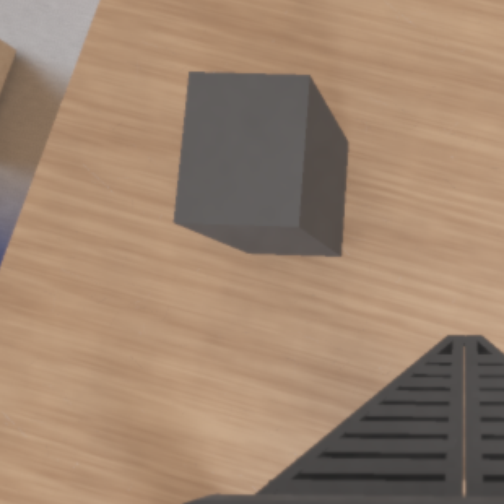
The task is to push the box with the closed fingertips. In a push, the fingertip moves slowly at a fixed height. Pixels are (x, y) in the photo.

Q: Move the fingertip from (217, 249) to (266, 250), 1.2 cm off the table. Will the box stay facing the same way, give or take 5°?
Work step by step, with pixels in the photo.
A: In the photo, it goes mostly right.
The center of mass is at (275, 176). Projected to the push's height, it's at (293, 192).
The push's line passes below the center of mass.
Pushing right, below the center of mass, turns it counterclockwise.
Answer: No.
